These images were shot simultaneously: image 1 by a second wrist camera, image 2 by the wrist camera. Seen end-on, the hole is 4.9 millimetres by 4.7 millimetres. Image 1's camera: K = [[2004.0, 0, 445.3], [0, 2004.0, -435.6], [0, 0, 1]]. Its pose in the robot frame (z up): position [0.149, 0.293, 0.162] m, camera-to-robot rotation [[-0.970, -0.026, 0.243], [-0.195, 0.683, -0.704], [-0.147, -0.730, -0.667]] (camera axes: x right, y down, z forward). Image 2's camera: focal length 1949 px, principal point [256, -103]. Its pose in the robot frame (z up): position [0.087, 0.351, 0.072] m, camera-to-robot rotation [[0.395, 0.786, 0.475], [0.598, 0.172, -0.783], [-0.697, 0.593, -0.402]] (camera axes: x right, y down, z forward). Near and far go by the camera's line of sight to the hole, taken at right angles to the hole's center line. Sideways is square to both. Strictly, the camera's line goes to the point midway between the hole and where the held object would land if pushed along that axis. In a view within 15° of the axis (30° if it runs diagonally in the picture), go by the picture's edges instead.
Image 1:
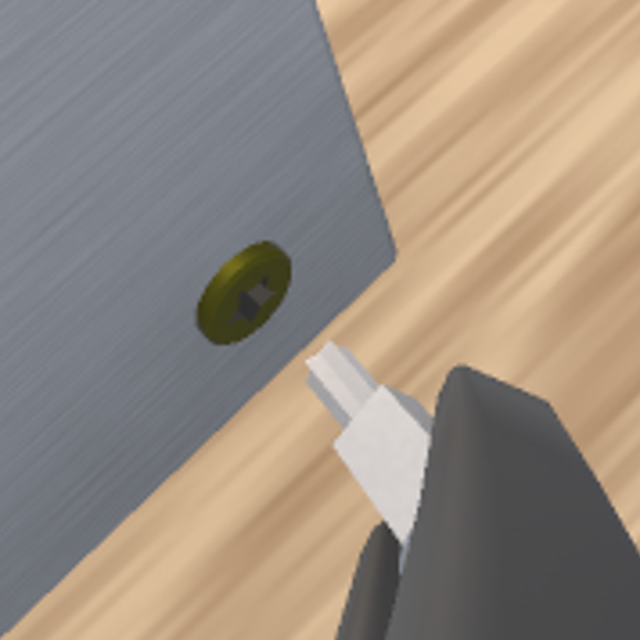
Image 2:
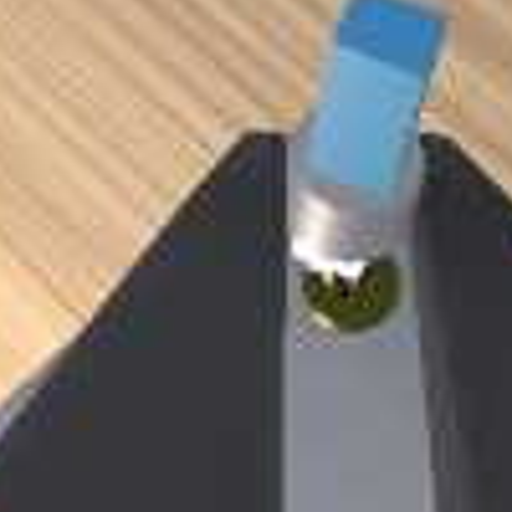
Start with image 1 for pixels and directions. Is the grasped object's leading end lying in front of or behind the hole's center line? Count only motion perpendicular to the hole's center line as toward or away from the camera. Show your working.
Image 1: tip at [323, 359], hole at [252, 301]
Image 2: tip at [330, 263], hole at [351, 279]
Let g be the gap along the axis, d the offset away from image 1's camera, and s the offset to the right in image 1
s ≈ 0.7 mm
In image 1 it looks 6.8 mm out along the axis: 0.88 g + 0.48 d = 6.8
In image 2 it looks 1.0 mm out along the axis: 0.38 g + 0.85 d + 0.37 s = 1.0
Solving: g = 9.6 mm, d = -3.4 mm
Final answer: in front
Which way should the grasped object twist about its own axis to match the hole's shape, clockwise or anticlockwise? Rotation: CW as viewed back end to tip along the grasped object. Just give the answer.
clockwise
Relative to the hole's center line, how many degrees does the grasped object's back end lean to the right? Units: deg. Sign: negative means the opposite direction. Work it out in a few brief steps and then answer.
Tip at [323, 359]
10 mm back along its center line: [402, 455]
If it were straight, that would be at [412, 450]
The difference has a component of 10.8 px to the left
At about 14.66 px/mm, that's 10.8 / 14.66 = 0.7 mm
Its back end leans asin(0.7 / 10) = 4° that way, so its tip points to the right
Final answer: -4
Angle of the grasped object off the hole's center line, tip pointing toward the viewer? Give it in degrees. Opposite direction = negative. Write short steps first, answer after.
If it were straight, the grasped object would be seen about 64° from end-on
It's seen about 60° from end-on
Its back end leans 64 - 60 = 4° toward the viewer, so its tip points away from the viewer
Final answer: -4
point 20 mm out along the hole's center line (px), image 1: [422, 474]
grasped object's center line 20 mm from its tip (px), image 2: [350, 186]
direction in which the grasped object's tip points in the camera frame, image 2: [-0.04, 0.46, 0.89]
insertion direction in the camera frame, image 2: [-0.02, 0.55, 0.84]
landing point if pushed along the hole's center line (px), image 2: [324, 305]
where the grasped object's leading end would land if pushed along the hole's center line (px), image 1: [243, 279]
